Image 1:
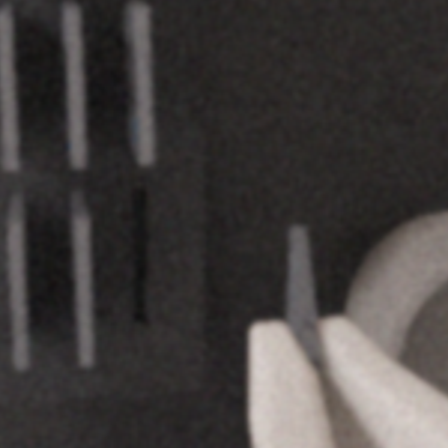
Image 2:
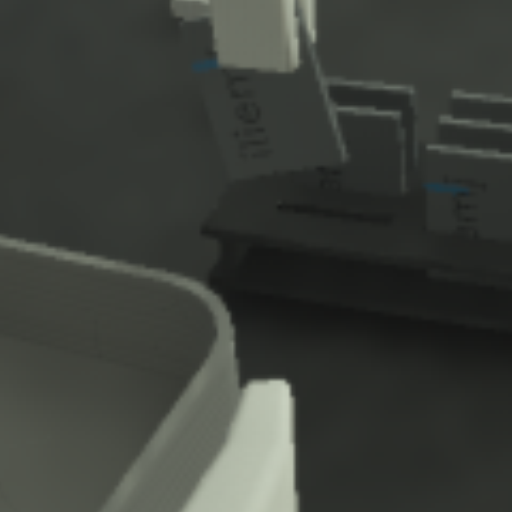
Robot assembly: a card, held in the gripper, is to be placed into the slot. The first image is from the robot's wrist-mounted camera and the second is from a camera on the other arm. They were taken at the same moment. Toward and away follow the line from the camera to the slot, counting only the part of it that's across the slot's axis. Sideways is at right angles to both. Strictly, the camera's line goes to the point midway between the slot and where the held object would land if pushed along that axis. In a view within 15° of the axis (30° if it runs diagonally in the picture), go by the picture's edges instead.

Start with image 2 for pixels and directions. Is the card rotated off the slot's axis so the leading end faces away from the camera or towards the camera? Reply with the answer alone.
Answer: towards
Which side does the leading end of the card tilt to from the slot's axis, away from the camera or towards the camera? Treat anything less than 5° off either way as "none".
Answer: towards
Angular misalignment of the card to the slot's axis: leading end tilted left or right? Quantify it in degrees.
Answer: right, 12°
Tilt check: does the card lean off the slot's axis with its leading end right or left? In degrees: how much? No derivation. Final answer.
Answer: right, 12°
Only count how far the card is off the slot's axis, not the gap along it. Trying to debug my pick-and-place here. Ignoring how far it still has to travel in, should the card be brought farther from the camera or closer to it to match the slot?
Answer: Farther
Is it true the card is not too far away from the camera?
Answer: Yes
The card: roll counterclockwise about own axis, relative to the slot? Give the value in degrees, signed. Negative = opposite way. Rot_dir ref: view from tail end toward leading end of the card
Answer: 0
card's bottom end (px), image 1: [295, 293]
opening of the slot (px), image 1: [140, 258]
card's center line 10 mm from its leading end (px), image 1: [298, 332]
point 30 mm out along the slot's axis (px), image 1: [157, 313]
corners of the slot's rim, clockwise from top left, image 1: [130, 189], [146, 188], [149, 325], [134, 326]
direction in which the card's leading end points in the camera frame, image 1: [0.17, -0.41, 0.90]
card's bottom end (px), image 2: [288, 170]
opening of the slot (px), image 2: [334, 213]
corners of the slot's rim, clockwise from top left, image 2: [281, 201], [392, 217], [389, 224], [276, 208]
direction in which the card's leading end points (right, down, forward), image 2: [0.30, 0.92, 0.24]
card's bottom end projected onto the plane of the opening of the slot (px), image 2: [298, 275]
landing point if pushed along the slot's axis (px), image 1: [264, 251]
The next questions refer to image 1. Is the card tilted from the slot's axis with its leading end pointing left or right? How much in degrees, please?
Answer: right, 15°
